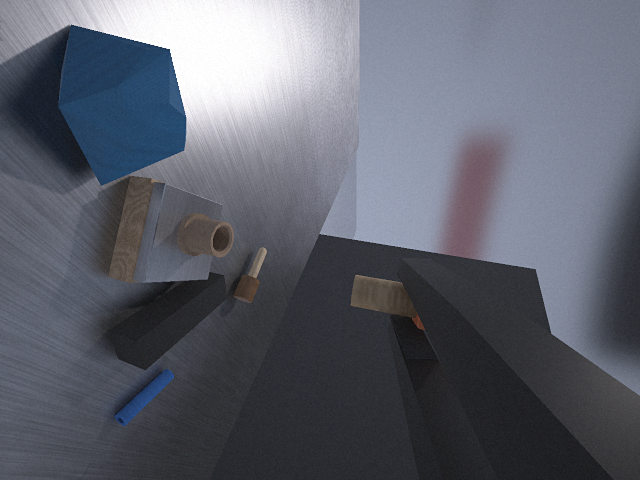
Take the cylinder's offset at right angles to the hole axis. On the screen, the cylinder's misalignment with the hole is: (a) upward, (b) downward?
(b) downward
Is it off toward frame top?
No
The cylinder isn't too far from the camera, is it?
No, it isn't.
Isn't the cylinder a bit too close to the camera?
Yes
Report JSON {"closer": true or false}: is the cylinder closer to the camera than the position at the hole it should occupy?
{"closer": true}
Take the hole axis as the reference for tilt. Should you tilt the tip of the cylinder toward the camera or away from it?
away
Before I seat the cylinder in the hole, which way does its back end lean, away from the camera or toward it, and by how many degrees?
Away from the camera, by 4 degrees.
